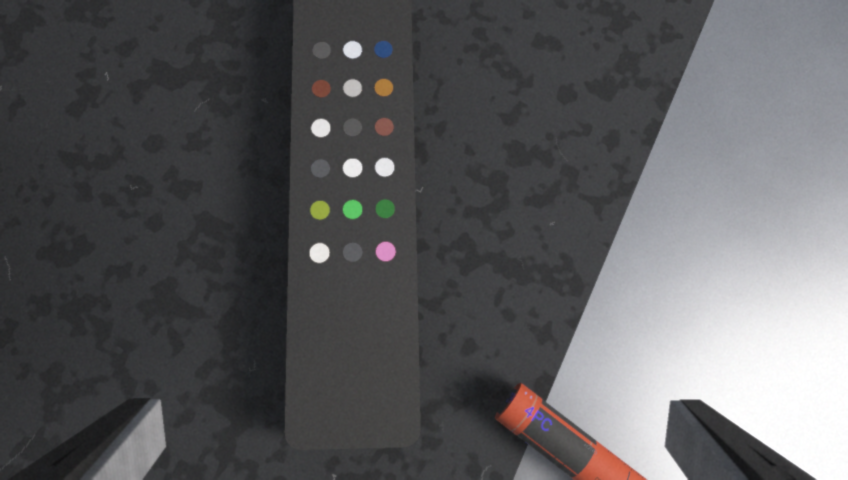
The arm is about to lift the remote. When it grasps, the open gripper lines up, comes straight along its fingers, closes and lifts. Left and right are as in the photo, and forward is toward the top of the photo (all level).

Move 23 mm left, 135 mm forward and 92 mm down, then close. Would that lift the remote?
Yes

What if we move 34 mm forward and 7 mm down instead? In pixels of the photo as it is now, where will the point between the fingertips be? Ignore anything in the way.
(416, 258)
